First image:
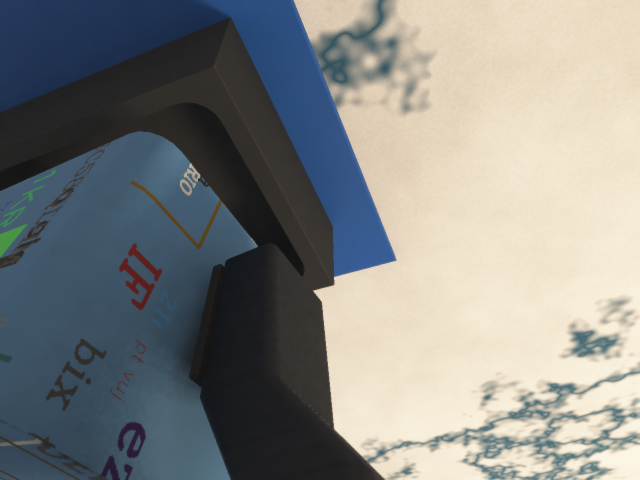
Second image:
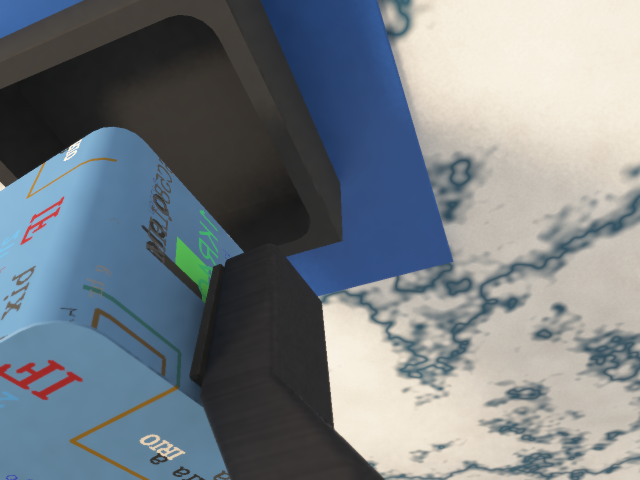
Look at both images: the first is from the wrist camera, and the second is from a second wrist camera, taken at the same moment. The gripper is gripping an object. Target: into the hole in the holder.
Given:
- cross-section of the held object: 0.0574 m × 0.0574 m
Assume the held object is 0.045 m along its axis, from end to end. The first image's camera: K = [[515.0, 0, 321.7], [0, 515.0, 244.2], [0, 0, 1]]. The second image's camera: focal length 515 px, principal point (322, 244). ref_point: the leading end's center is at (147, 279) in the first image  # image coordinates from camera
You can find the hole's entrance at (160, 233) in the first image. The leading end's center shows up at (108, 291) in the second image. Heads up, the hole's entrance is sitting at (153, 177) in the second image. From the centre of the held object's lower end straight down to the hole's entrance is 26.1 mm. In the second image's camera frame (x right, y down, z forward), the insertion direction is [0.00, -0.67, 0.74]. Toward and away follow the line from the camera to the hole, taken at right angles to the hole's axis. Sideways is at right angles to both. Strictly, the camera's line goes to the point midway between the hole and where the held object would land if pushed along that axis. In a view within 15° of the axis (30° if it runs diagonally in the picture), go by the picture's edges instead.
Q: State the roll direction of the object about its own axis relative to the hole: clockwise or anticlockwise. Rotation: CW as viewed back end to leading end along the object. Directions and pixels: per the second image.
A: anticlockwise
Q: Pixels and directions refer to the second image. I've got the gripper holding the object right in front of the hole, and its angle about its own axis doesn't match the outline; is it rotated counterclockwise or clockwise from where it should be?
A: It's rotated 7.1° counterclockwise from where it should be.
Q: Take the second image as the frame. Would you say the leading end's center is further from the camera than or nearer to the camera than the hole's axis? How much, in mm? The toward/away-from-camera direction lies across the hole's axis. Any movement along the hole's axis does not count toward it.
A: further, 12.0 mm
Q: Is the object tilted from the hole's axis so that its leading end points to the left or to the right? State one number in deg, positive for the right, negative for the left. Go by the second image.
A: -7.2
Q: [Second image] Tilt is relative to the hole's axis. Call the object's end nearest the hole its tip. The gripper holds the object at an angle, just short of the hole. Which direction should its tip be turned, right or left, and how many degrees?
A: Right, 7.2 degrees
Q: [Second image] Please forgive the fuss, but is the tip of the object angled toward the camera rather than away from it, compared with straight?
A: No
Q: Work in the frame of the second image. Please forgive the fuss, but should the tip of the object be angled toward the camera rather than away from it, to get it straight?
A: Yes
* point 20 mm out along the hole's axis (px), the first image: (140, 292)
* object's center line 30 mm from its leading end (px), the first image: (73, 416)
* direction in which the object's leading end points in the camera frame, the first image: [0.17, -0.71, 0.68]
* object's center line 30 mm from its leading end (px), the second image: (81, 416)
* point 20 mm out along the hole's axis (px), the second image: (129, 234)
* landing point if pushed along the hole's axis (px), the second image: (140, 213)
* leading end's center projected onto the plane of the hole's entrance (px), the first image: (173, 200)
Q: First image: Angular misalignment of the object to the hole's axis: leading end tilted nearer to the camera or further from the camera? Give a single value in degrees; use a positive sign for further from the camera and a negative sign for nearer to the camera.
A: -7.3
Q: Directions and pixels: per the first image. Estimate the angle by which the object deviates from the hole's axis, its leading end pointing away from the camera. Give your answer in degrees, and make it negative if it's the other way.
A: -7.3
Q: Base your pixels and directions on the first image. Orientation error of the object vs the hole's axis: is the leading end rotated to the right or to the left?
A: right
